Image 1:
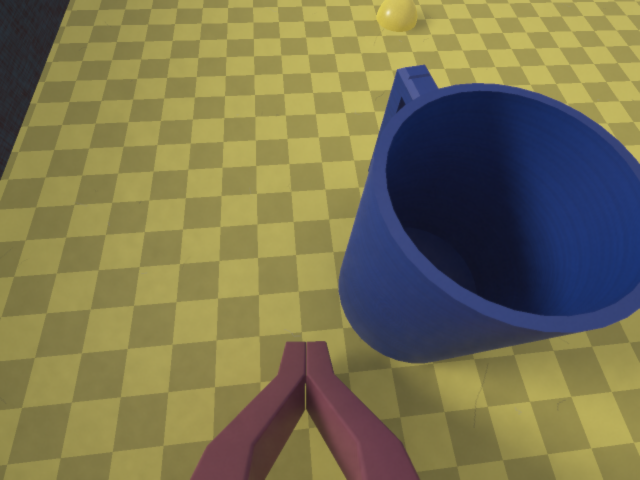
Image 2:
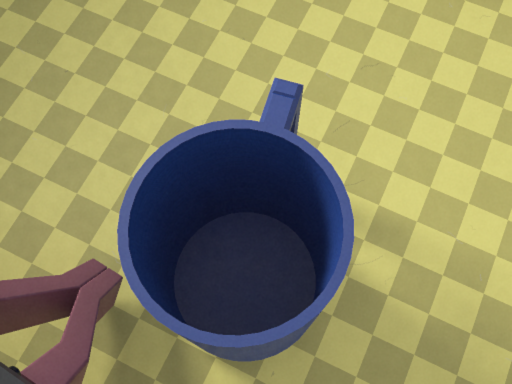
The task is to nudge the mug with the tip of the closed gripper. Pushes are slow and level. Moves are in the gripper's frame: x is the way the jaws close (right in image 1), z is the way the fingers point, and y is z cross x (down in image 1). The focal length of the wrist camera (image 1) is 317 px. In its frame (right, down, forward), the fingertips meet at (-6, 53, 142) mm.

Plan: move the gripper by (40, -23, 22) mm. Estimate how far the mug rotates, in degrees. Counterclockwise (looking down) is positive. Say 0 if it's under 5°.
0

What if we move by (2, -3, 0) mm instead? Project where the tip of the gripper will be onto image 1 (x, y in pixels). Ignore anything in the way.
(311, 353)

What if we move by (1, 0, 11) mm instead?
(309, 343)
